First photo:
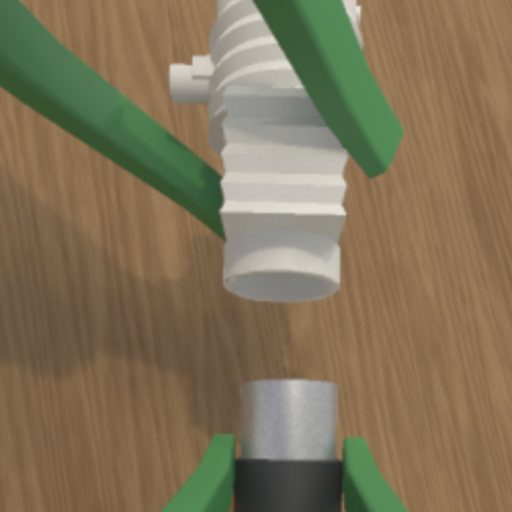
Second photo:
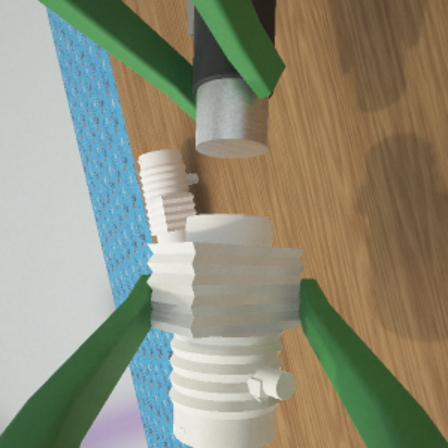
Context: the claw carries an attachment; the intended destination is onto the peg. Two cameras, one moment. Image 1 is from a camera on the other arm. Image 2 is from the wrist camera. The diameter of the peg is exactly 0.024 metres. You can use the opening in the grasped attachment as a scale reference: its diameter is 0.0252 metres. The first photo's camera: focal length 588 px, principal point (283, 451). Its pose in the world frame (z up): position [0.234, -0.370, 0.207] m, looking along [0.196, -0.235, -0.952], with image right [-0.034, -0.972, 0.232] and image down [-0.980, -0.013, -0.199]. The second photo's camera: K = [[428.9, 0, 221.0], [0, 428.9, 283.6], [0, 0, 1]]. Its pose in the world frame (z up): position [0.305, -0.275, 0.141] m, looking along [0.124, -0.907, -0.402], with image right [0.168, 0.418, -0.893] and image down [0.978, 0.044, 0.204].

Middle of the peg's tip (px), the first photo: (289, 385)
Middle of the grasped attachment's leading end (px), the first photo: (281, 288)
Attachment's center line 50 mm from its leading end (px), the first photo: (285, 82)
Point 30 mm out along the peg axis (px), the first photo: (291, 264)
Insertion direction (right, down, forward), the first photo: [-0.01, 1.00, 0.01]
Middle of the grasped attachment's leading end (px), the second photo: (229, 219)
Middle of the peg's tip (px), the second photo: (231, 149)
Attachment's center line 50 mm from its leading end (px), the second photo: (225, 369)
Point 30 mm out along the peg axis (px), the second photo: (229, 239)
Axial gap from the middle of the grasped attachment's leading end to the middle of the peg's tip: 23.5 mm
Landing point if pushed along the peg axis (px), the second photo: (231, 146)
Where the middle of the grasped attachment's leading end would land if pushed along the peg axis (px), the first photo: (279, 384)
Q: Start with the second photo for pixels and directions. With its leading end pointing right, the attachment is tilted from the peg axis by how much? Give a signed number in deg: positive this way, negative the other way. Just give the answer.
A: 0
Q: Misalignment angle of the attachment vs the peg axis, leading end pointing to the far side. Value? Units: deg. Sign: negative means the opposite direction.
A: 0
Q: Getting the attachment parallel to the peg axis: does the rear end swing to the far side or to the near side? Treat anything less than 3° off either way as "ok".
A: ok
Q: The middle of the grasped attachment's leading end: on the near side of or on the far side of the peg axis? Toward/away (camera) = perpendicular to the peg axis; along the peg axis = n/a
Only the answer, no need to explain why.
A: Near side
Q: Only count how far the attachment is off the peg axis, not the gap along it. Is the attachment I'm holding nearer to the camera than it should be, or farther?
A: It's nearer than it should be.
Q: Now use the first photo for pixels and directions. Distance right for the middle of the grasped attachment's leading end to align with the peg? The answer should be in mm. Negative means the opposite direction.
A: +2.4
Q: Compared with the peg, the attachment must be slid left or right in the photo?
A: Right
